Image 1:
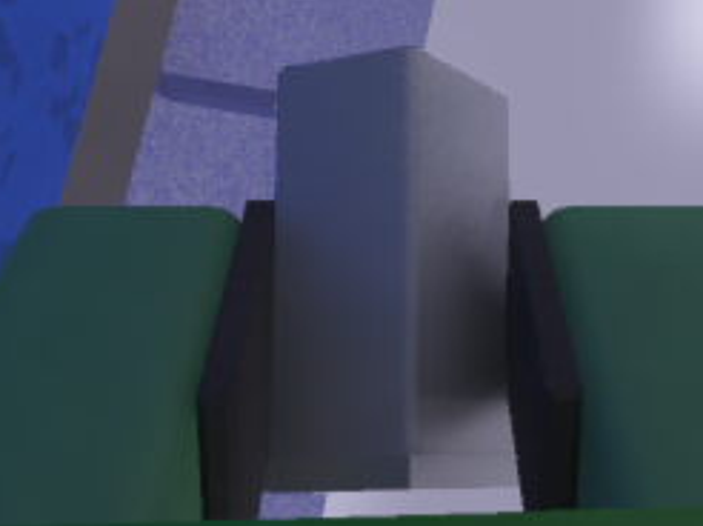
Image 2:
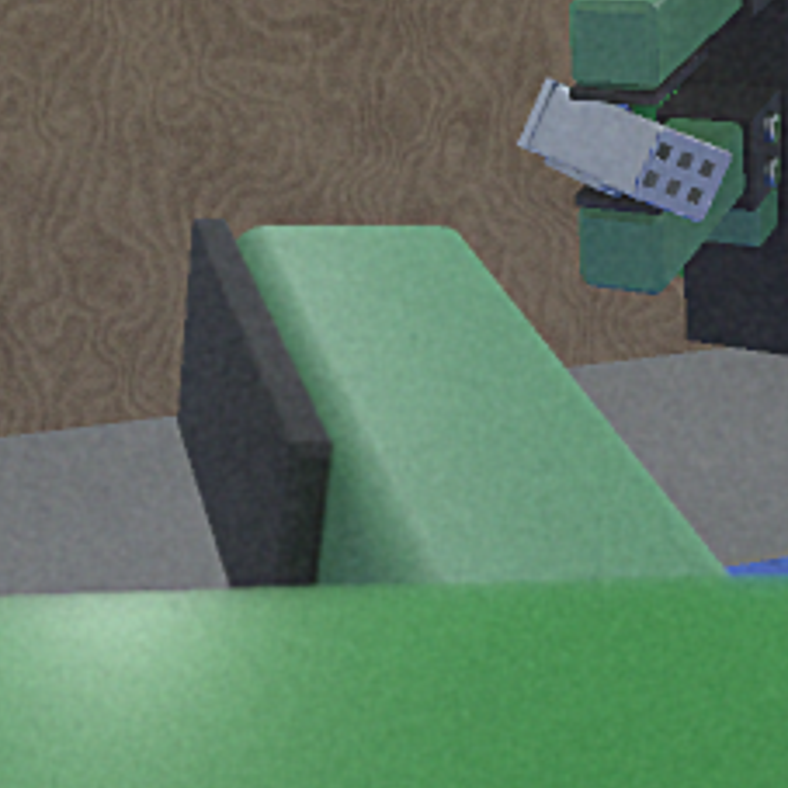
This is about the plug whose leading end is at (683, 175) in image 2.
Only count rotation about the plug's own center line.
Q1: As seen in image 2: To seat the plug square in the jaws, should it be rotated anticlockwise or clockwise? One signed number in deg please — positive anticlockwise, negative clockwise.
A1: 31
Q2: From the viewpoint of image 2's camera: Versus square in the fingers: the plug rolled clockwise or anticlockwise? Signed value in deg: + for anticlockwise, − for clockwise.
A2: -31
